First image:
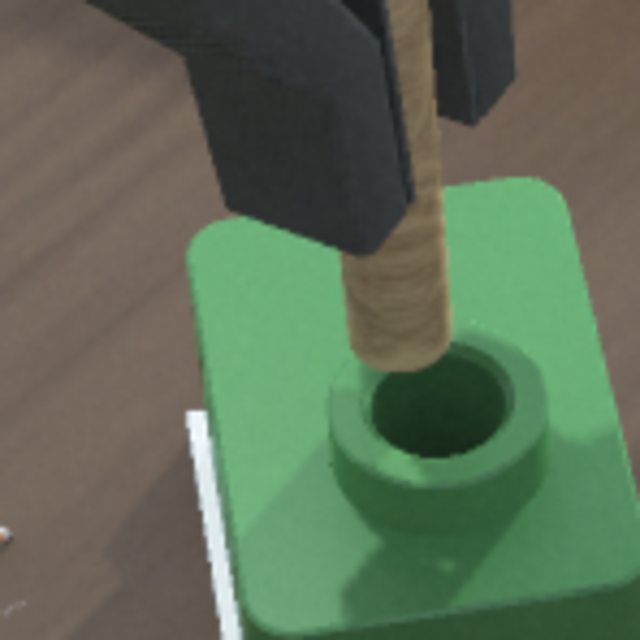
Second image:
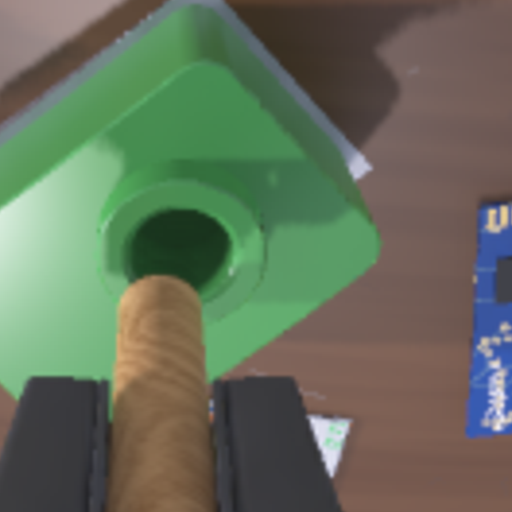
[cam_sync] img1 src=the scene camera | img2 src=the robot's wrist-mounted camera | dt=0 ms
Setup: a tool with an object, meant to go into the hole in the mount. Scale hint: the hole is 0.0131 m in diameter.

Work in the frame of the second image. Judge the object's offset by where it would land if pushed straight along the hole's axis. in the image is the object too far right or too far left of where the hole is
too far left
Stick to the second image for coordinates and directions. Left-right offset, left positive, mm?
2.9 mm
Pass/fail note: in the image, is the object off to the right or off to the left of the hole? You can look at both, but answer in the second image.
Off to the left
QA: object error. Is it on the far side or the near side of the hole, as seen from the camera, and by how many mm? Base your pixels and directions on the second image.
Far side, 5.5 mm
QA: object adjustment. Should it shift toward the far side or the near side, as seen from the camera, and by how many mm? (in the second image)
Near side, 5.5 mm
